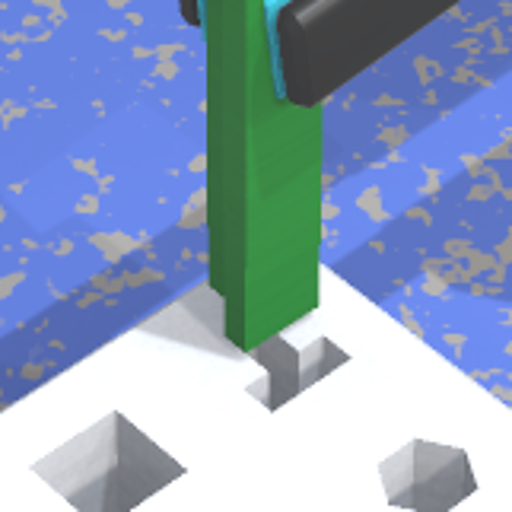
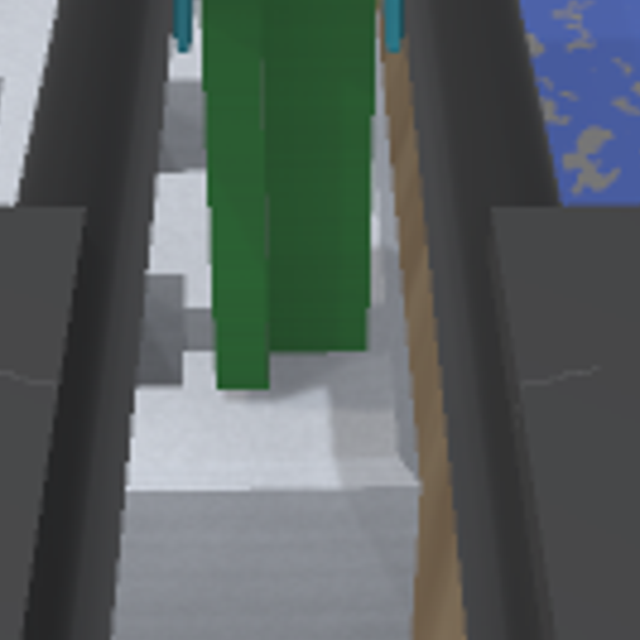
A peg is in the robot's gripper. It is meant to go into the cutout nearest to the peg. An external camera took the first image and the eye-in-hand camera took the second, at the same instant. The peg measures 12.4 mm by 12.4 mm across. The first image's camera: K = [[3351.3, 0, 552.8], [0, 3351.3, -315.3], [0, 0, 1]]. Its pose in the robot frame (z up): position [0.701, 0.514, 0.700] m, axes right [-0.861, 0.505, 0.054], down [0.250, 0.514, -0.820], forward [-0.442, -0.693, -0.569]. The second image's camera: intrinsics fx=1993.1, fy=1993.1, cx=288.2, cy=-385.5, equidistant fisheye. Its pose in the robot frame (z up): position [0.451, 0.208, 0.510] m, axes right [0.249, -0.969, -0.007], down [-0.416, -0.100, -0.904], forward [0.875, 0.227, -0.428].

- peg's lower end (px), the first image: [250, 303]
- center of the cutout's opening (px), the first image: [276, 355]
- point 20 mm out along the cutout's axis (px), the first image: [277, 241]
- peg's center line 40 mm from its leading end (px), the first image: [251, 68]
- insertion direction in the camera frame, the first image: [-0.05, 0.82, 0.57]
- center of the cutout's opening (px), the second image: [200, 329]
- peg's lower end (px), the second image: [292, 335]
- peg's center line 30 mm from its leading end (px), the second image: [290, 56]
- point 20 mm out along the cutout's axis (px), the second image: [191, 153]
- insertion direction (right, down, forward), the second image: [0.01, 0.90, 0.43]
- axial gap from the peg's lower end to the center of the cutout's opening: 1.7 mm
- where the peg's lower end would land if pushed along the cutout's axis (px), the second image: [292, 350]
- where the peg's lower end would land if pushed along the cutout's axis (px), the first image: [250, 313]
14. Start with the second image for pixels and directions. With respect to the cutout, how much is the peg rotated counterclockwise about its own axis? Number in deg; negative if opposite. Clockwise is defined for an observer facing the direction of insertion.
-1
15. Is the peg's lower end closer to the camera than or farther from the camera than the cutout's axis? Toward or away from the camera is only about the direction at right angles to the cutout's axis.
closer
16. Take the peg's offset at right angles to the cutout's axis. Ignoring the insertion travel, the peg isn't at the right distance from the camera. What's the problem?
It's too close to the camera.
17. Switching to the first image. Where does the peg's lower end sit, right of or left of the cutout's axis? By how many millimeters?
left, 3.3 mm
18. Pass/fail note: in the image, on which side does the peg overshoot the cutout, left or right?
Left
